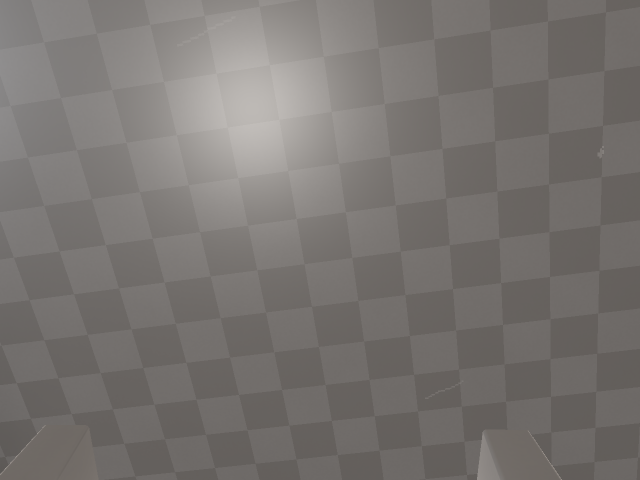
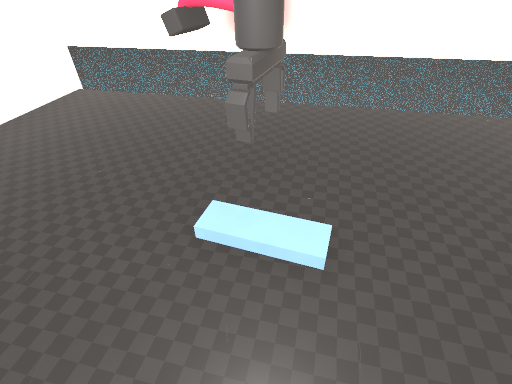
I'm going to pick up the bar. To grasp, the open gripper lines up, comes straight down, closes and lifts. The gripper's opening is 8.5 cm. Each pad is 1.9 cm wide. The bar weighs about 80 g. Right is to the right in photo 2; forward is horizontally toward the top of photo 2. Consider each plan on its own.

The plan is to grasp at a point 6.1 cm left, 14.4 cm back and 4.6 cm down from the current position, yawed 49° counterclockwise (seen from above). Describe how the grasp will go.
It slips out as the fingers close.

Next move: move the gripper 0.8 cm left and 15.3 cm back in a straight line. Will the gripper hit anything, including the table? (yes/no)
no

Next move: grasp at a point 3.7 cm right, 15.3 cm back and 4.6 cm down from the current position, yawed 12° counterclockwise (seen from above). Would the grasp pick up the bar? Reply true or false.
true

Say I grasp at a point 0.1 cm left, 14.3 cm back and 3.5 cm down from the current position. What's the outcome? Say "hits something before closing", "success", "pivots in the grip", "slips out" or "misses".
misses

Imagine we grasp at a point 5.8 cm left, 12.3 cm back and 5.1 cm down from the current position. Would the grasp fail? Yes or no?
No

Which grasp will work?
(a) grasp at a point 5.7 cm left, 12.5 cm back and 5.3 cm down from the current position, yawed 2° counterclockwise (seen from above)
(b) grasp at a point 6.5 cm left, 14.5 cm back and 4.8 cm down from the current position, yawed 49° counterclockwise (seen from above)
(a)

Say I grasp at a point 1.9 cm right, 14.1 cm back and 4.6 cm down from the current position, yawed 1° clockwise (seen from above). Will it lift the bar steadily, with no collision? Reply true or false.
true

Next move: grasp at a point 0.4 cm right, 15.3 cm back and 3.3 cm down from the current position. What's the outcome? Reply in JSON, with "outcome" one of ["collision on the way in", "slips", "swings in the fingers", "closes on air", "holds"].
{"outcome": "closes on air"}
